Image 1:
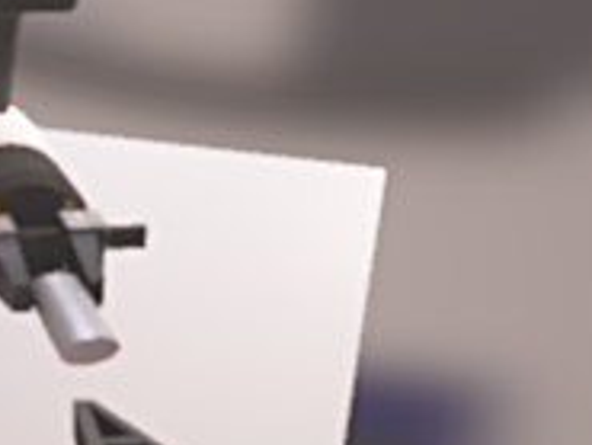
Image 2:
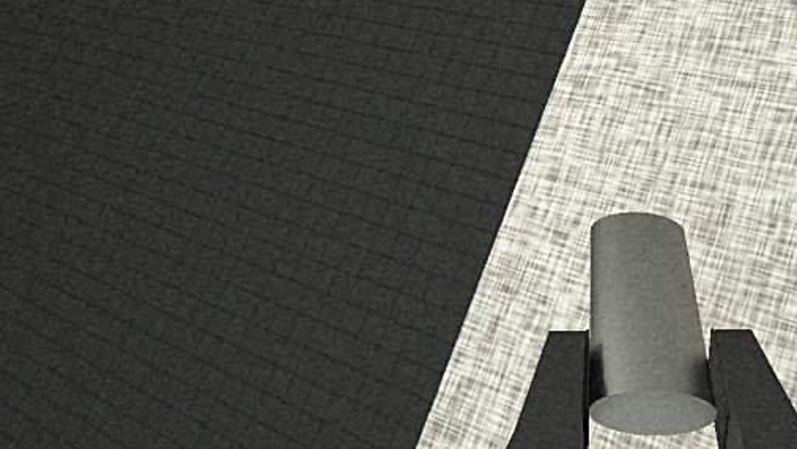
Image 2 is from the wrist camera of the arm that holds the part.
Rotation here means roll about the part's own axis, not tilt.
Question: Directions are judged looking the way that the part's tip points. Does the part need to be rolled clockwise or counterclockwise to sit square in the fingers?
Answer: Counterclockwise
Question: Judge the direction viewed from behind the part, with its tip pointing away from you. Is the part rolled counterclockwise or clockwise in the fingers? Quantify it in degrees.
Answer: Clockwise, 5°
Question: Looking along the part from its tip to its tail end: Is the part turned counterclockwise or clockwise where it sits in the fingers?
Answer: Counterclockwise
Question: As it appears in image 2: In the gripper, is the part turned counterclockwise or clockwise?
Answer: Clockwise
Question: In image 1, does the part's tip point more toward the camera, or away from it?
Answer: Toward
